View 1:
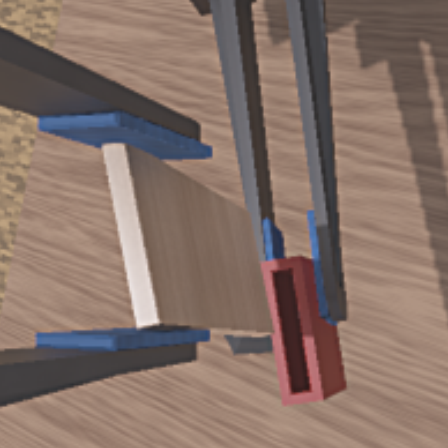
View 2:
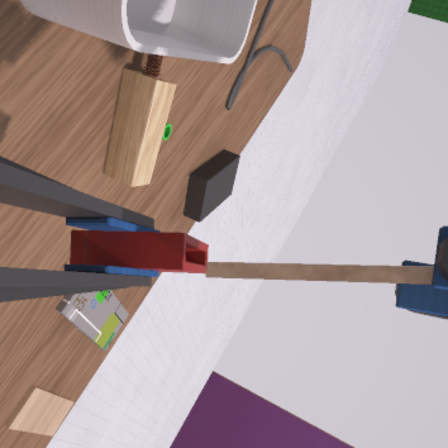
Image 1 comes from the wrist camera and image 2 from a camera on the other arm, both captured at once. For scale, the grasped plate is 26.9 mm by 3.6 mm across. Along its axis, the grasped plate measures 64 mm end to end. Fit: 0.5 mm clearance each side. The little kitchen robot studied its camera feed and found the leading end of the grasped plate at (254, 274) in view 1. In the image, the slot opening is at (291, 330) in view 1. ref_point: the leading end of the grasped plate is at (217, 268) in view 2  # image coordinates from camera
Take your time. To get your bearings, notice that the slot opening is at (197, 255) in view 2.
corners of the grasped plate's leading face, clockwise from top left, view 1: (234, 216), (250, 212), (275, 333), (259, 337)
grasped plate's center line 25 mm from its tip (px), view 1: (217, 262)
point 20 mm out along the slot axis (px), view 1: (267, 332)
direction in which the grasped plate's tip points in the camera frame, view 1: [0.21, 0.05, 0.98]
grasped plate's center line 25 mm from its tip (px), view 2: (318, 271)
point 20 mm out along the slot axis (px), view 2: (266, 258)
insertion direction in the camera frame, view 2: [-0.98, -0.05, 0.19]
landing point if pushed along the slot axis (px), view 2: (185, 267)
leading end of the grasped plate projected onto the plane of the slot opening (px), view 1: (265, 276)

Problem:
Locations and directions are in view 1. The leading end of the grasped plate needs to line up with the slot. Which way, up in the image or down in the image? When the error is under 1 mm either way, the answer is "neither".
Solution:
down

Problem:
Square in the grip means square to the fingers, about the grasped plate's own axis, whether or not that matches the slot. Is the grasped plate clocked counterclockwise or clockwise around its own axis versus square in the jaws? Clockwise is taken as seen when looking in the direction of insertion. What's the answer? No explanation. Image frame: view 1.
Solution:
counterclockwise

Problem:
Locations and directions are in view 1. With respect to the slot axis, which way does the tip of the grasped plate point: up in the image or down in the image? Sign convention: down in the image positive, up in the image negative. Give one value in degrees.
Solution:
2

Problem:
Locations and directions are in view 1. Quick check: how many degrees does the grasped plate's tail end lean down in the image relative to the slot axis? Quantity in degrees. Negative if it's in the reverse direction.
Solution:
-2

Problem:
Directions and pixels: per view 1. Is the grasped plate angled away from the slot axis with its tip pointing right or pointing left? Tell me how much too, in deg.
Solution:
0°
